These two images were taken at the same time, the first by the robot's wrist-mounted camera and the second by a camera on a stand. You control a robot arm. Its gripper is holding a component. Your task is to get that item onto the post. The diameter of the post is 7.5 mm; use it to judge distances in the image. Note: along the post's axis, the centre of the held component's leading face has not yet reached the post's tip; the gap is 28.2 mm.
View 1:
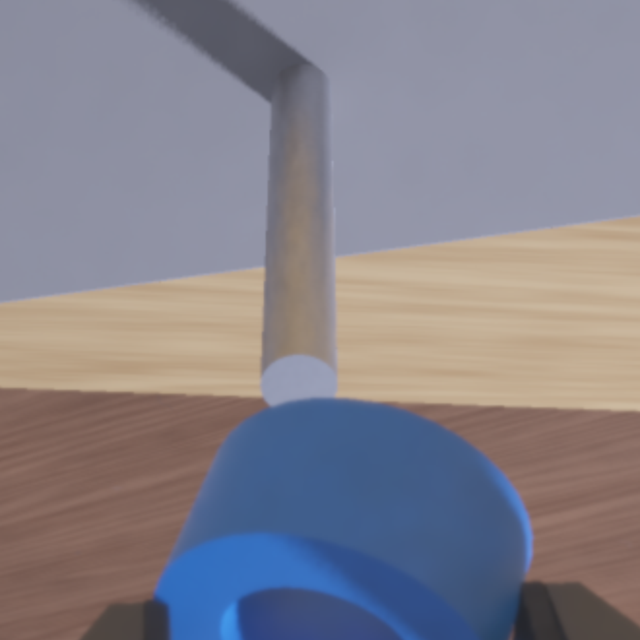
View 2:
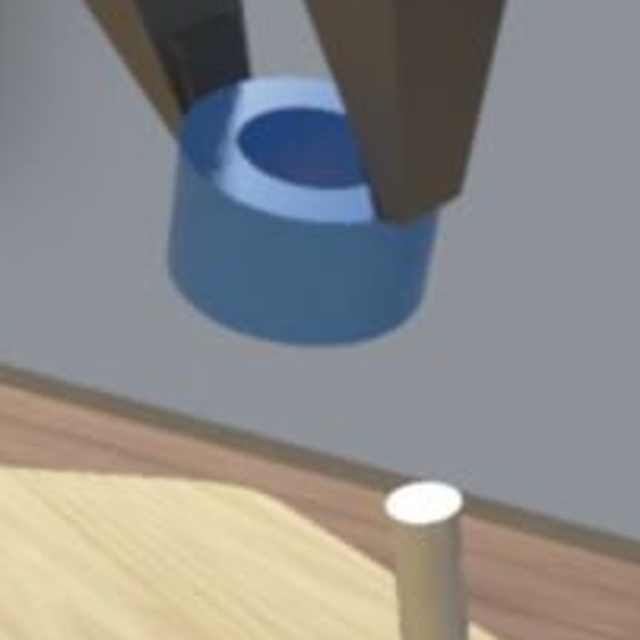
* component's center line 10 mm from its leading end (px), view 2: (308, 185)
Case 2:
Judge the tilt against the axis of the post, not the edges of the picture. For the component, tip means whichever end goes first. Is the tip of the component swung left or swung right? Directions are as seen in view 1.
It's swung right.
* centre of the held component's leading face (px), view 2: (295, 271)
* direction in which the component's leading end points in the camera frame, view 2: [-0.10, 0.76, 0.64]
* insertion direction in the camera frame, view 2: [0.12, 0.86, 0.50]
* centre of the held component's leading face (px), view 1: (367, 516)
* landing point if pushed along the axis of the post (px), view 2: (322, 516)
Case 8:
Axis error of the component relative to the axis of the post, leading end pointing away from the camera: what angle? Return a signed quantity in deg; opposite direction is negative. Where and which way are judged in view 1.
-4
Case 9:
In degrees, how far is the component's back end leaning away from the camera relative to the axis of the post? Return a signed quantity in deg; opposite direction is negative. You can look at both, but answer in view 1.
4
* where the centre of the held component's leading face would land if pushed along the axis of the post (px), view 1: (359, 307)
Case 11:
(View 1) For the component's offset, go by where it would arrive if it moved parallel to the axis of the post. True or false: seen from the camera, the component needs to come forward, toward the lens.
False
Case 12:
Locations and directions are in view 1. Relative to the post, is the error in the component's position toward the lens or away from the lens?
Toward the lens
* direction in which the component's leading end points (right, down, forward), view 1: [0.34, -0.70, 0.63]
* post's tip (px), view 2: (423, 502)
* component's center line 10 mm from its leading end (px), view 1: (333, 611)
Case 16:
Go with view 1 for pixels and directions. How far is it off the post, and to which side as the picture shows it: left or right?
6 mm to the right
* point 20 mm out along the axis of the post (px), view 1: (297, 528)
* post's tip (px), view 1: (298, 385)
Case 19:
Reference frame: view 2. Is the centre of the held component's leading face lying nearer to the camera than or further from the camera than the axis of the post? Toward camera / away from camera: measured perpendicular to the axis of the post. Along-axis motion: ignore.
nearer
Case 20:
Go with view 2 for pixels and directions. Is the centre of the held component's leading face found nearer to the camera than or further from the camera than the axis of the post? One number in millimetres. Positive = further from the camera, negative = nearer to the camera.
-1
